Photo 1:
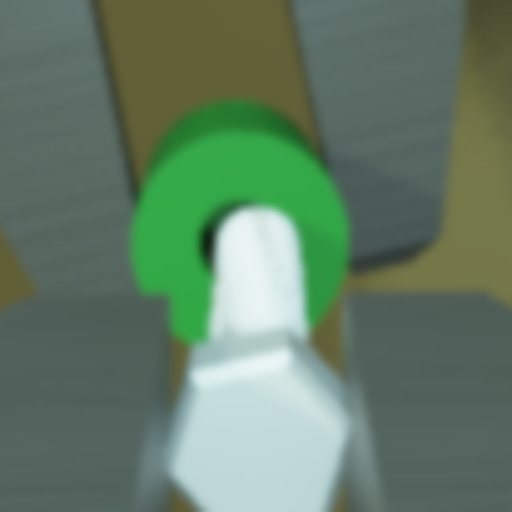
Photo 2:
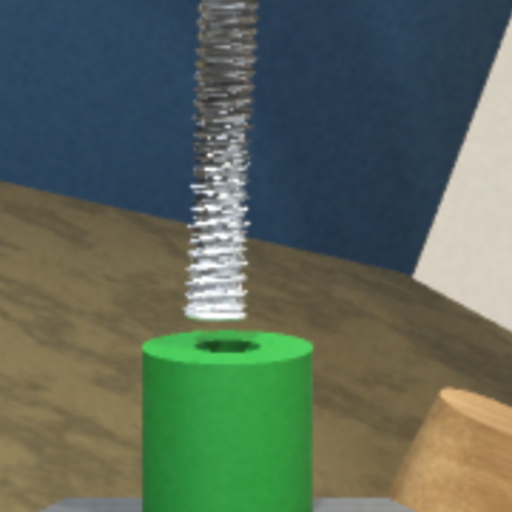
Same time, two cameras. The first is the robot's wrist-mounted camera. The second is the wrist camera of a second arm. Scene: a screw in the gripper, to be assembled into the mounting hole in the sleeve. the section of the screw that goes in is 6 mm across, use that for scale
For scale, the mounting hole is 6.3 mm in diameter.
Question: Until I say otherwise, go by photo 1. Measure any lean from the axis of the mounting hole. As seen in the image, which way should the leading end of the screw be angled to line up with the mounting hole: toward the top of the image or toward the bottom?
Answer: bottom
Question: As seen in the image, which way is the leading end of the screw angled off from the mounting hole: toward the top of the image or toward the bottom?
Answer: top
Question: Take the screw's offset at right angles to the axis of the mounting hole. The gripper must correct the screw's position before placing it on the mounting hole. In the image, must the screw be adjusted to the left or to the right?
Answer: To the left
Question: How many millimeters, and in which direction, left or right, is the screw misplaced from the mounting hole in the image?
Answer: 1.2 mm, right
